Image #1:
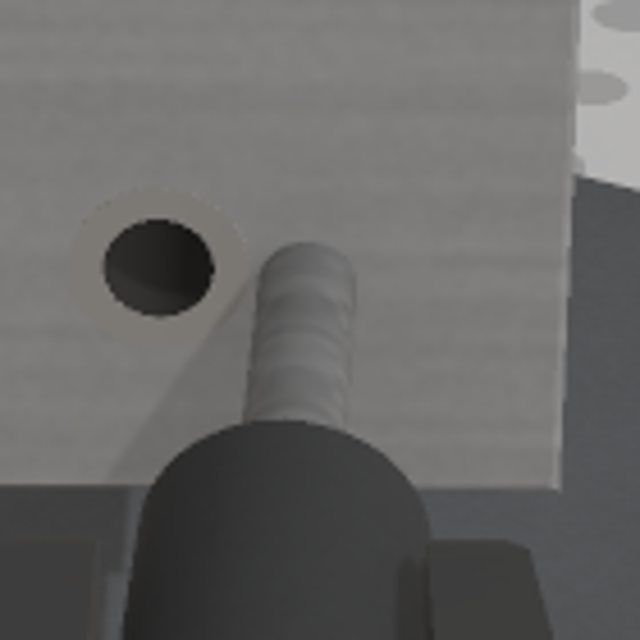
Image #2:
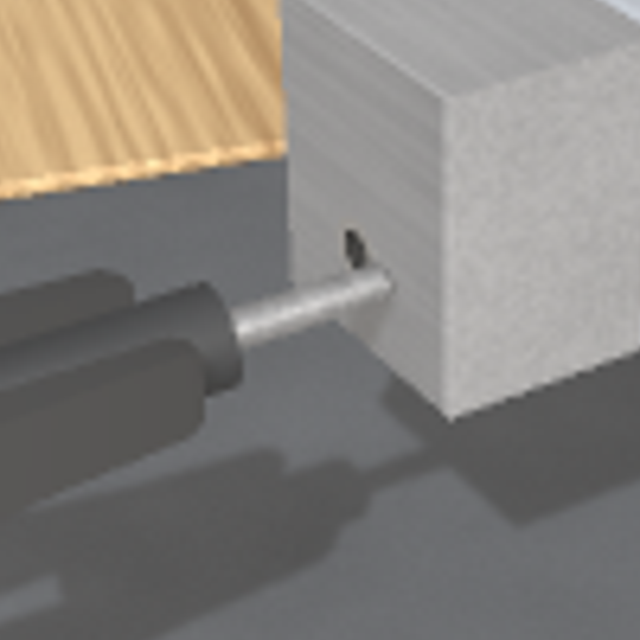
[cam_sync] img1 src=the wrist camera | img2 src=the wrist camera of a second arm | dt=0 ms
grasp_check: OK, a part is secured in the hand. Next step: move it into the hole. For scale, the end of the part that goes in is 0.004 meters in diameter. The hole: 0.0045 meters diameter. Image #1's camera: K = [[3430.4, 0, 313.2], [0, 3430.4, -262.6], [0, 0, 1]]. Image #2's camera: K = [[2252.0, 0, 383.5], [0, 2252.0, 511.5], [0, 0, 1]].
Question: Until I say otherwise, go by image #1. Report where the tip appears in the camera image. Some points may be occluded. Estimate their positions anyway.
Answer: [308, 277]
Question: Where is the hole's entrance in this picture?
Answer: [158, 268]
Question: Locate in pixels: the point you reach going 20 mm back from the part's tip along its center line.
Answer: [281, 579]
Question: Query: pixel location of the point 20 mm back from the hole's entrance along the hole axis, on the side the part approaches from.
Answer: [139, 551]
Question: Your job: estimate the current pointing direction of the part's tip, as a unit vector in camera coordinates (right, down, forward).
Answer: [0.05, -0.38, 0.92]
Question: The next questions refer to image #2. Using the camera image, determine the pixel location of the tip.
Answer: [386, 280]
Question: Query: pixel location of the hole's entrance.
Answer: [356, 251]
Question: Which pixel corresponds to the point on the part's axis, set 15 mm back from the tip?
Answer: [247, 326]
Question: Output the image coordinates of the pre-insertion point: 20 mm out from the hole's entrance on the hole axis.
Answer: [176, 309]
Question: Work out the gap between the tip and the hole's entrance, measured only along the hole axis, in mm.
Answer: 0.2 mm
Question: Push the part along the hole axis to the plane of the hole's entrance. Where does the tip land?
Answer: [388, 279]
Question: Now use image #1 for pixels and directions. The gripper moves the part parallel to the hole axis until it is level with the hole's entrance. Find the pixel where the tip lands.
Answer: [308, 274]
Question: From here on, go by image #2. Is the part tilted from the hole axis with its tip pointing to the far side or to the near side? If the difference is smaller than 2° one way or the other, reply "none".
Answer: near side
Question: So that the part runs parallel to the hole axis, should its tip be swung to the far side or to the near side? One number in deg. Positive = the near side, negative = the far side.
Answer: -4
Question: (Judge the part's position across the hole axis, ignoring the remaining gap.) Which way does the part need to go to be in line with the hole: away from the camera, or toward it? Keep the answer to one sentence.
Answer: It needs to go away from the camera.
